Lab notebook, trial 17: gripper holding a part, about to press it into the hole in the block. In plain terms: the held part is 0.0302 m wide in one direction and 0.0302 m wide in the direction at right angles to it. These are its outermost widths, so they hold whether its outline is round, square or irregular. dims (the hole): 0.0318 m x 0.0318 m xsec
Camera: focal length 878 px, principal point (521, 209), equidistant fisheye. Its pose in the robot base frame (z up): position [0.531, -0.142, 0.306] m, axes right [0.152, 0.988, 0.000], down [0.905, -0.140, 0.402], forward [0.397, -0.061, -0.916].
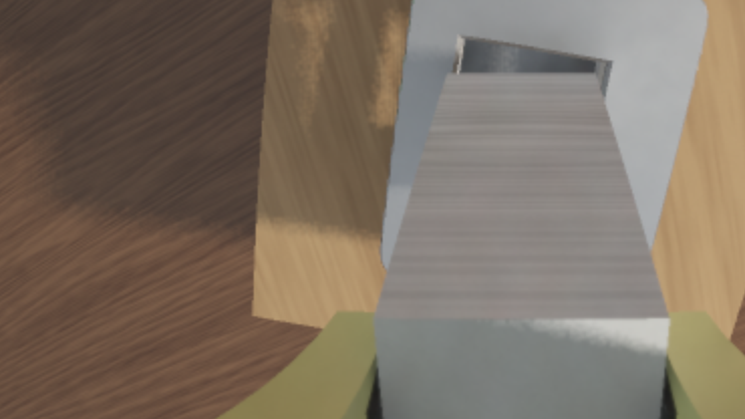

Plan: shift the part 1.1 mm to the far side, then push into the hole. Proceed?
No. That move goes the wrong way. Twist the part 10° clockwise, as seen from its rear end. Move the part 1.1 mm to the near side. Then slide it straight in.
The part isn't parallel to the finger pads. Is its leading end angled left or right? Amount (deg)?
0°
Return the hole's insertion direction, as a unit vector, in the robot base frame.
[0.00, 0.00, -1.00]
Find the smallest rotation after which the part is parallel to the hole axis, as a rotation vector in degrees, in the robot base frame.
[0, 0, 0]
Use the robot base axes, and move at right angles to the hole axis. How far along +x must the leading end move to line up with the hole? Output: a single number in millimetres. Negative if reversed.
-1.0
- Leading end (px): (521, 143)
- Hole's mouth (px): (522, 121)
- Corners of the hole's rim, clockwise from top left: (462, 39), (607, 64), (579, 198), (441, 175)
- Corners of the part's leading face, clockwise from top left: (446, 73), (596, 73), (591, 210), (451, 210)
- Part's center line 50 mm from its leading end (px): (521, 251)
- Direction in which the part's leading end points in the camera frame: [0.00, -0.40, 0.92]
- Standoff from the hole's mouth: 12.2 mm
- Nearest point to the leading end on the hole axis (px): (522, 139)
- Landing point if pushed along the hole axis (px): (521, 125)
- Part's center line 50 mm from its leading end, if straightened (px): (521, 251)
